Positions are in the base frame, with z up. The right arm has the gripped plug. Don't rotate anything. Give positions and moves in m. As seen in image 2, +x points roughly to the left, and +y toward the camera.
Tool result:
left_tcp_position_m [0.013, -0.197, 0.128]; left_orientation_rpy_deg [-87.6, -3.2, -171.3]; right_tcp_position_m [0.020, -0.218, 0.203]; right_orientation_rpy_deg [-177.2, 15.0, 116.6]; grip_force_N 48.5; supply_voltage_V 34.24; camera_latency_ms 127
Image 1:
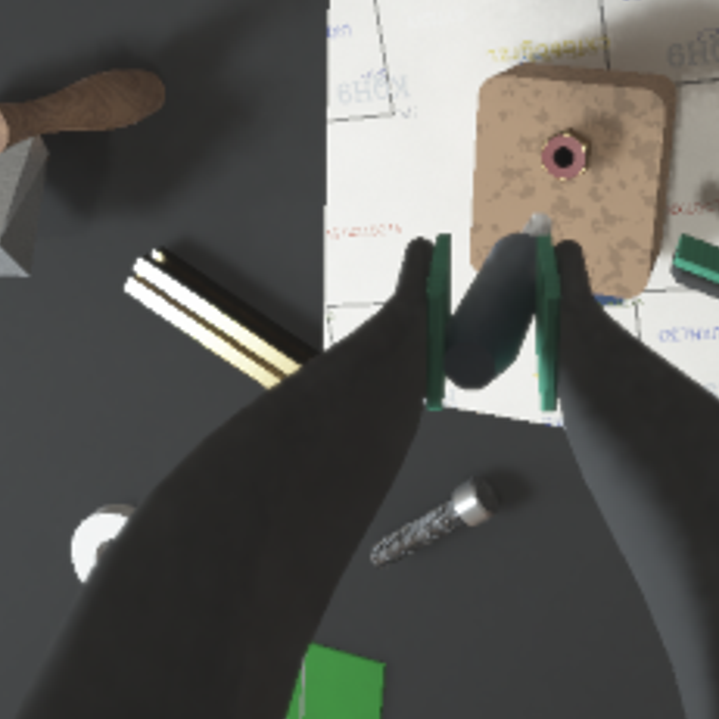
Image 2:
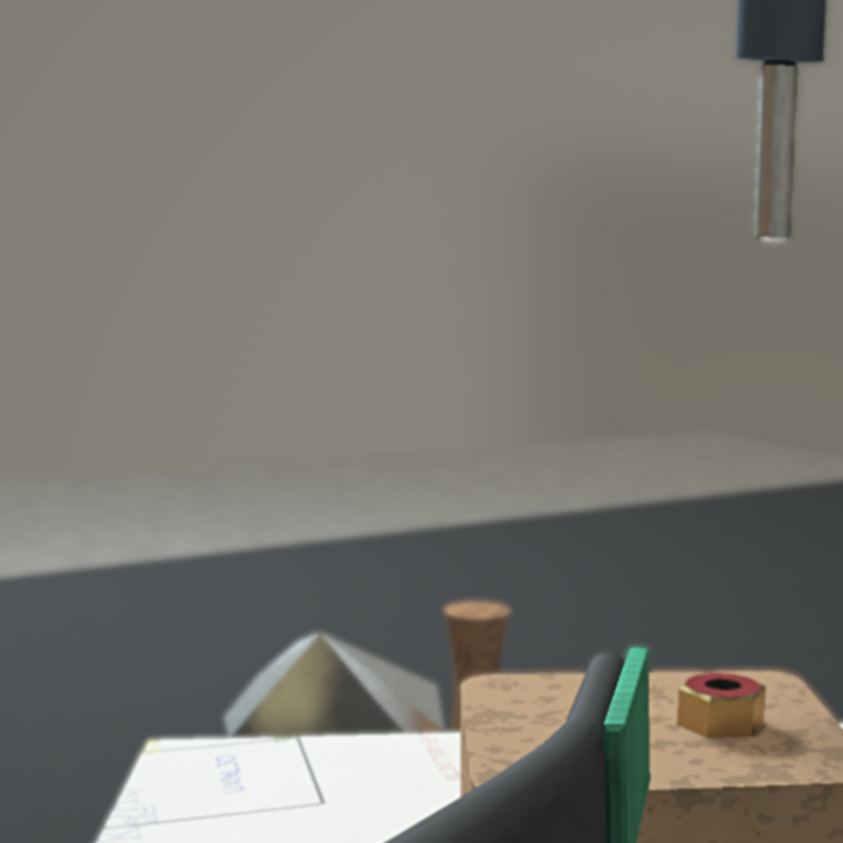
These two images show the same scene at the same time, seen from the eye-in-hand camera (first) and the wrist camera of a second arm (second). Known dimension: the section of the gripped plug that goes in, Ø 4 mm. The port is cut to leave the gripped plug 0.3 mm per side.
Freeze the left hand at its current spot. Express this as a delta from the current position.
[0.000, 0.000, 0.000]
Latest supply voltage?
34.24 V
